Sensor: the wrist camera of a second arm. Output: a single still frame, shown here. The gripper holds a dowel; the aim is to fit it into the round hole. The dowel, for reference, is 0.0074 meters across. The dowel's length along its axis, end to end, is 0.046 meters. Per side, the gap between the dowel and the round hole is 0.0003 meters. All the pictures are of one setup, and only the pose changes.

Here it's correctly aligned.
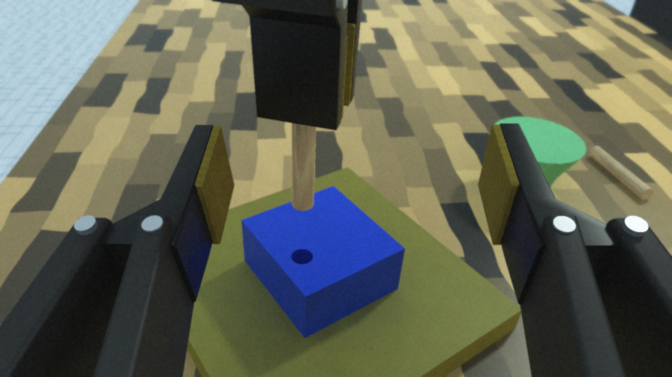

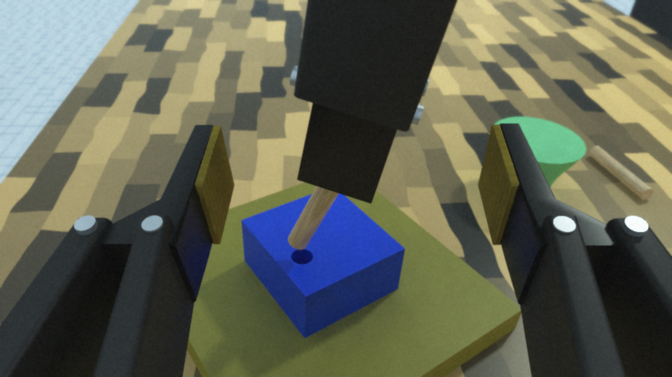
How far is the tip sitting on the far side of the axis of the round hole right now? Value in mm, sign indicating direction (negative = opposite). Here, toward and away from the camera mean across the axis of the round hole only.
0
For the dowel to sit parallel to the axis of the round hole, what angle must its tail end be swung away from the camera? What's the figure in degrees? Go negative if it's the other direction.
7

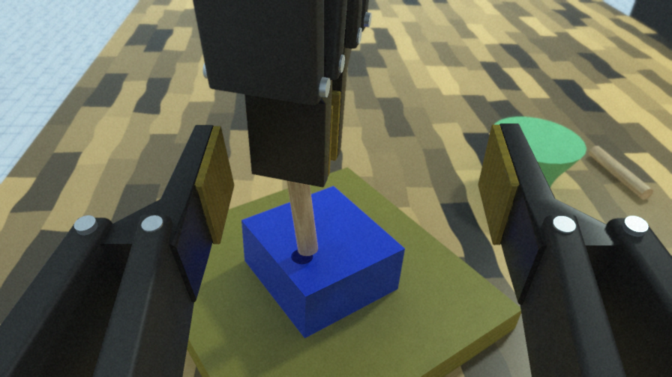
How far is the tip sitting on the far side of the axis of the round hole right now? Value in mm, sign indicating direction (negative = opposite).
0
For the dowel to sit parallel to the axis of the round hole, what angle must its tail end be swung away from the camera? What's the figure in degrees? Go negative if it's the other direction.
-3

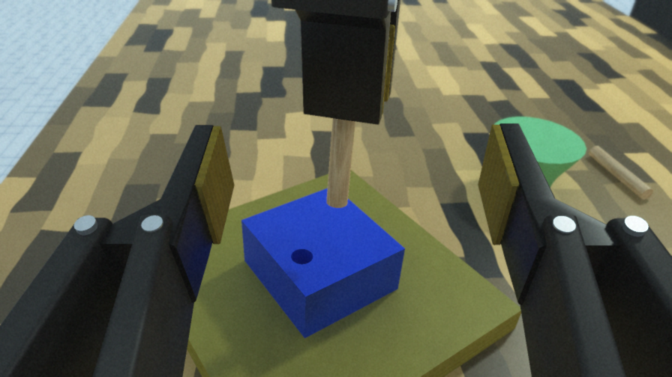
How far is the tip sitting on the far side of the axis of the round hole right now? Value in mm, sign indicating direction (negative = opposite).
6
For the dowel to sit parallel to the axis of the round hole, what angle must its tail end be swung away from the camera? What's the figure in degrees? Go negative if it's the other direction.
-6

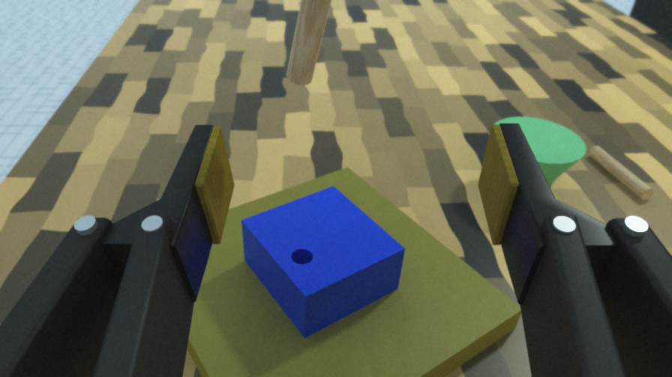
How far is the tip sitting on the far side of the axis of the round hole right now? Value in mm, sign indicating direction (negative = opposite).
1
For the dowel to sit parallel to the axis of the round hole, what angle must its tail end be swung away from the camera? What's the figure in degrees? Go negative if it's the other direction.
12

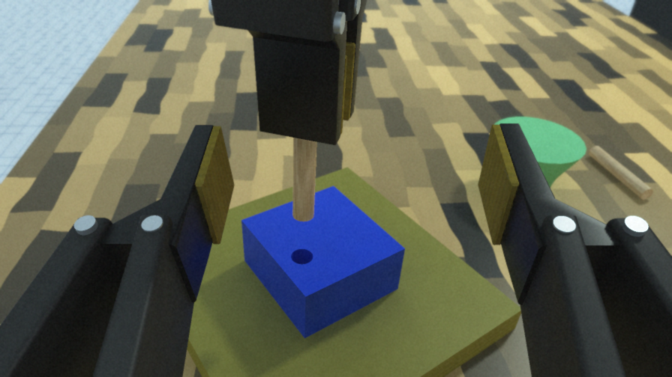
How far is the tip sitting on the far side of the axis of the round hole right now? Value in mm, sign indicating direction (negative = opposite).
2
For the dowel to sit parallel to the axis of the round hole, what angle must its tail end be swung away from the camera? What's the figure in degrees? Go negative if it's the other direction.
-1

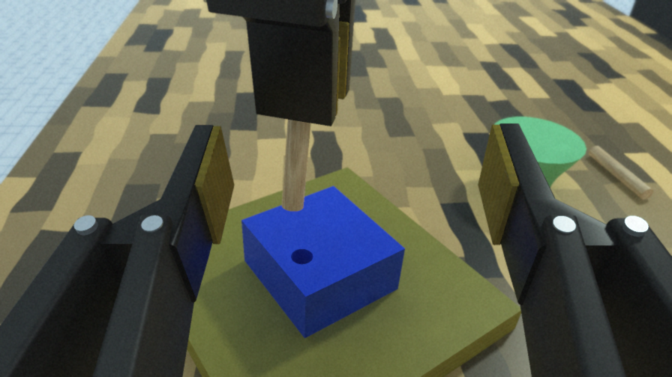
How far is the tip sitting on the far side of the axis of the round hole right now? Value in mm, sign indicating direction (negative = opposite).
1
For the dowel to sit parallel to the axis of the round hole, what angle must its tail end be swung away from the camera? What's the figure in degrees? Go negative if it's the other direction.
-10

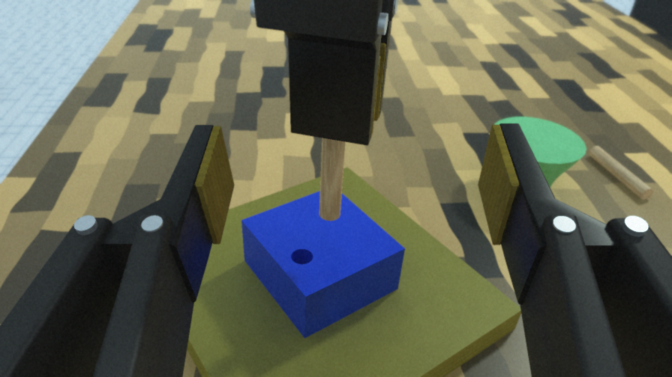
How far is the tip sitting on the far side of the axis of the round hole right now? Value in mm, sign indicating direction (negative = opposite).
2
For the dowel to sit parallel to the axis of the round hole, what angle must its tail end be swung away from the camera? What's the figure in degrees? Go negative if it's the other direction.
0
